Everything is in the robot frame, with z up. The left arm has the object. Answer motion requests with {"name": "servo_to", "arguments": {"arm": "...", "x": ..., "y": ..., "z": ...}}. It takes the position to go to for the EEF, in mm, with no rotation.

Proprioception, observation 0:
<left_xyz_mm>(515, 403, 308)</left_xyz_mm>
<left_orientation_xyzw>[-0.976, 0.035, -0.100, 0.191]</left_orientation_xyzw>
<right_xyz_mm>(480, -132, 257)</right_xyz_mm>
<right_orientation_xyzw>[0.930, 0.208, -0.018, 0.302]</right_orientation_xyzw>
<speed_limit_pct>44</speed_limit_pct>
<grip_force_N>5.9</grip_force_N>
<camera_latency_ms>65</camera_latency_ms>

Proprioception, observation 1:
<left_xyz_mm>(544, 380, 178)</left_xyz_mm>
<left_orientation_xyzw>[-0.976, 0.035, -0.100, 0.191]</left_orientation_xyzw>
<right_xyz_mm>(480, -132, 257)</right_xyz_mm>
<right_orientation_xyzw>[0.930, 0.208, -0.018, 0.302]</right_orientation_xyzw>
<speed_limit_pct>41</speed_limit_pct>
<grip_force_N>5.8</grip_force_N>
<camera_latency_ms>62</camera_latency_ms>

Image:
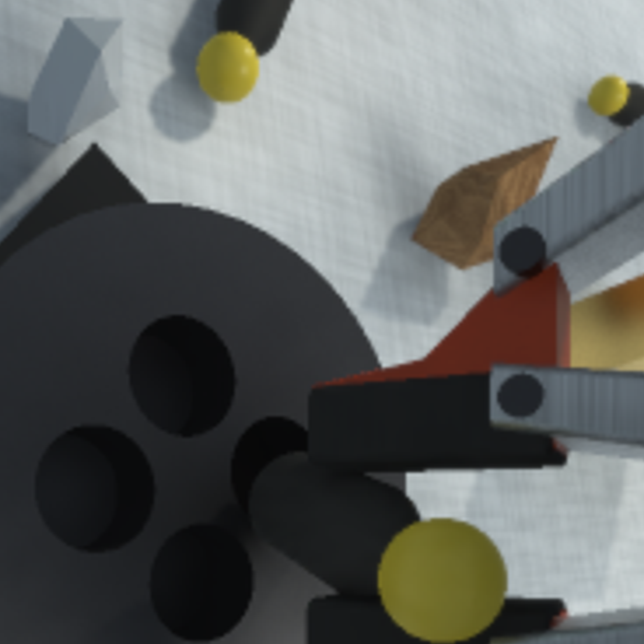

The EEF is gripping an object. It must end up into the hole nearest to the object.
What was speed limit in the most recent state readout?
41%
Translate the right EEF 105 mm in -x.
{"name": "servo_to", "arguments": {"arm": "right", "x": 375, "y": -132, "z": 257}}
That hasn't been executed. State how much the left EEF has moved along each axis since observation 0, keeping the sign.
(29, -23, -130)
